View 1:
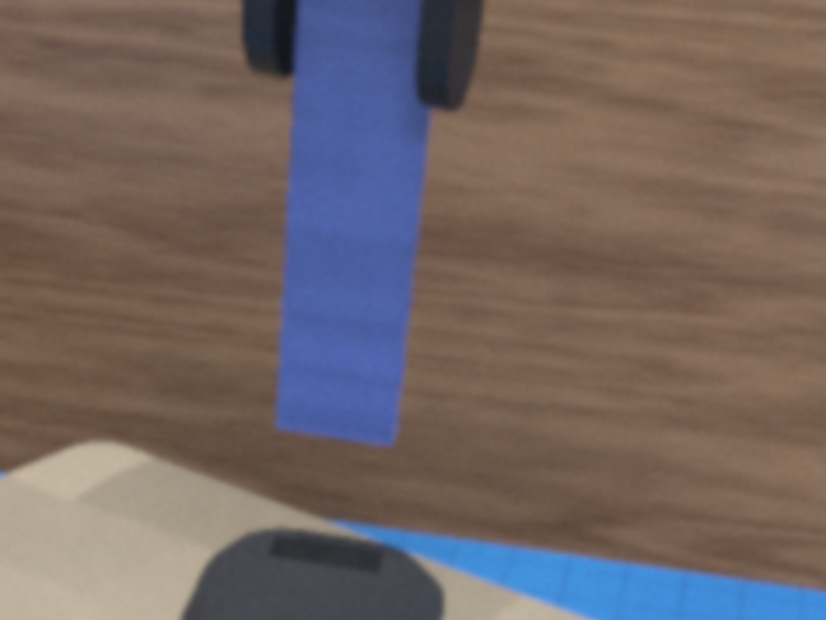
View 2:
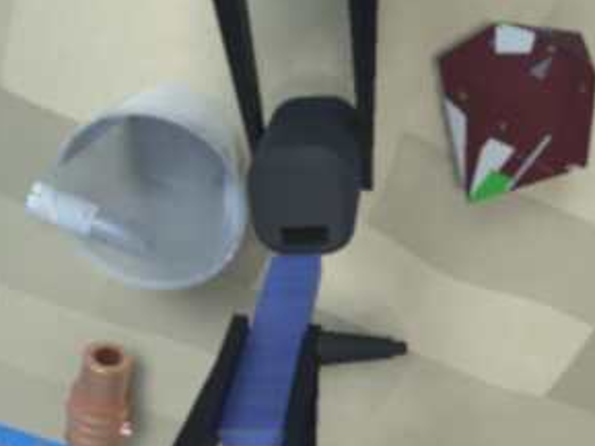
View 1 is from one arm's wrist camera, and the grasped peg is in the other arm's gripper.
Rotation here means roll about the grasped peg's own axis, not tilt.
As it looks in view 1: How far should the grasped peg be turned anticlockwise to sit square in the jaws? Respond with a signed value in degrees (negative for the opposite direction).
-10

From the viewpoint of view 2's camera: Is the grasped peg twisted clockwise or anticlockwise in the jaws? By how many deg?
10° anticlockwise

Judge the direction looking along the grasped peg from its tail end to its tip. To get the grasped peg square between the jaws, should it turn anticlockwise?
no
